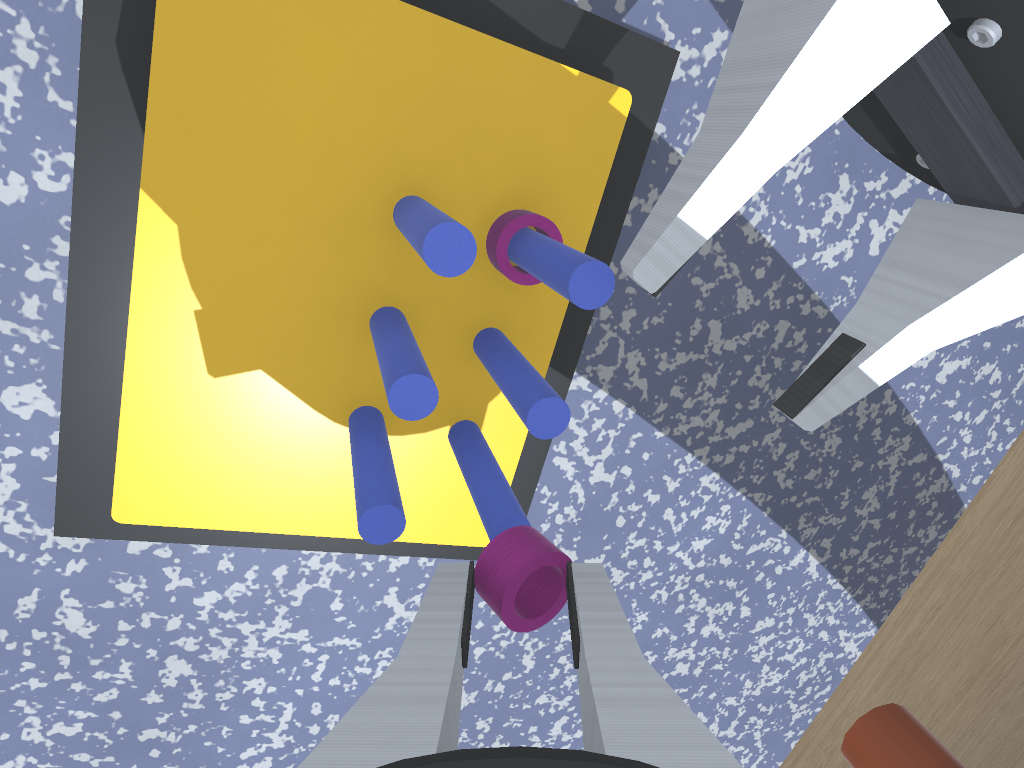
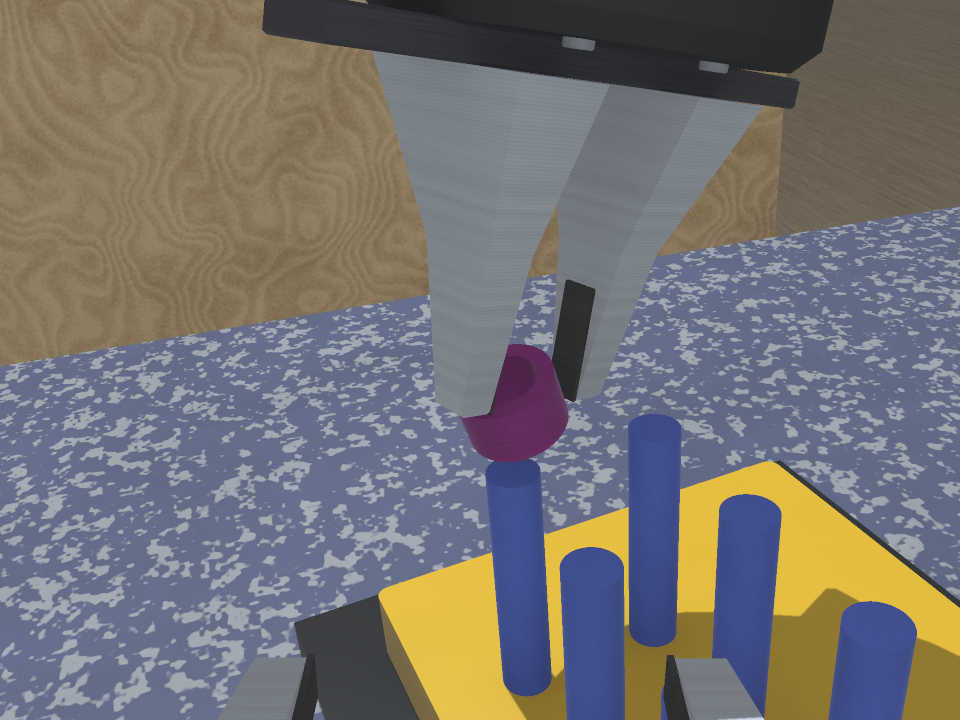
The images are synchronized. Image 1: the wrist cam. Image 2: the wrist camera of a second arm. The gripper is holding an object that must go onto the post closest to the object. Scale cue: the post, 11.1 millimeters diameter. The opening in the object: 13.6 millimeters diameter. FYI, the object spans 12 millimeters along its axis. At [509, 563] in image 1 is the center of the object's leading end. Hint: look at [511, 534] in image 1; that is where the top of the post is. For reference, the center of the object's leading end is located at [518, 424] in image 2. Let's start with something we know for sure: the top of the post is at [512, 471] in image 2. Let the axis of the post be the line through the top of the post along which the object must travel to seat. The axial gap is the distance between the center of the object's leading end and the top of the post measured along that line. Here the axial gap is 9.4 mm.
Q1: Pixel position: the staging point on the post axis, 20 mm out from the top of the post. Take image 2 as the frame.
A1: [506, 385]
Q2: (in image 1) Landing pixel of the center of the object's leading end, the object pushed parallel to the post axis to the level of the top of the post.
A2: [499, 539]
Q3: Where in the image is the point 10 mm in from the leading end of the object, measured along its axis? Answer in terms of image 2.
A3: [505, 388]
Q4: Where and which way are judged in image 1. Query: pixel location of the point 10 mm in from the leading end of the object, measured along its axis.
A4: [533, 586]
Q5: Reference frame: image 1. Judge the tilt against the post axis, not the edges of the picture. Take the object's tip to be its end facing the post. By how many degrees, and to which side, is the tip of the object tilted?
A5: 17° to the left
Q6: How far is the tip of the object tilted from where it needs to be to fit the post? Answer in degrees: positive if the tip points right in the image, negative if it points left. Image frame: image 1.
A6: -17°
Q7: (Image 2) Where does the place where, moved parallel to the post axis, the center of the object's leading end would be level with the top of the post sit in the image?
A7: [521, 463]
